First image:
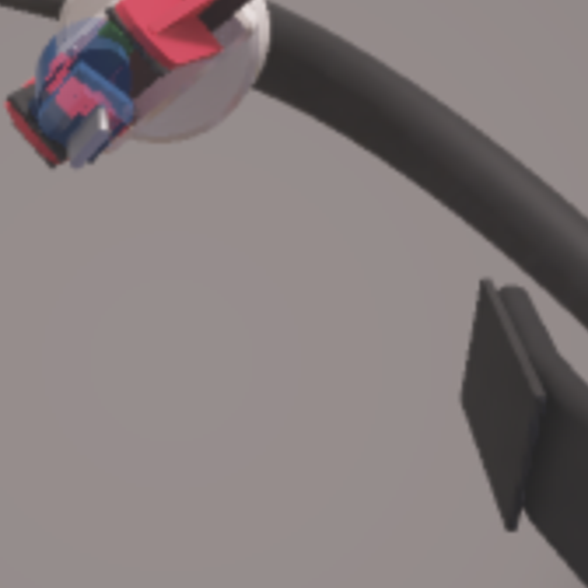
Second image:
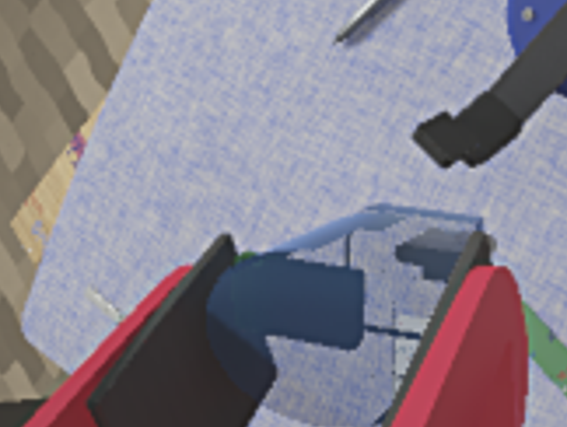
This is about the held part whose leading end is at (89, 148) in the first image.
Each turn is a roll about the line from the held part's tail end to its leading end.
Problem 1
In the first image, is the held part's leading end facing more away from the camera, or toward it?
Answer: toward

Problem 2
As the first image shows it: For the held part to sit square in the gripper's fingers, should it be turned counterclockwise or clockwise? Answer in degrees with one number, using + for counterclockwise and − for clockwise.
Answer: -8.2
